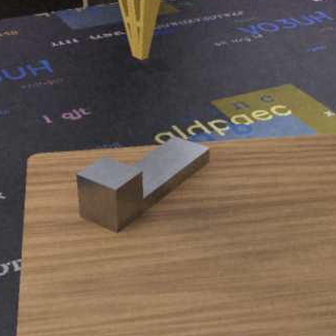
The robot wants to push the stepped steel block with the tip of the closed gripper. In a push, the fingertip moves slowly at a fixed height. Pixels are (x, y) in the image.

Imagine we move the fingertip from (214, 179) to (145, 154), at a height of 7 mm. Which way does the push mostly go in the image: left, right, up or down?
left

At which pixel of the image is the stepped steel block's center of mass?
(137, 182)

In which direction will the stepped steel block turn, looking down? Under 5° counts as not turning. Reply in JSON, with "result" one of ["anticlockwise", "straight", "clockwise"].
{"result": "anticlockwise"}
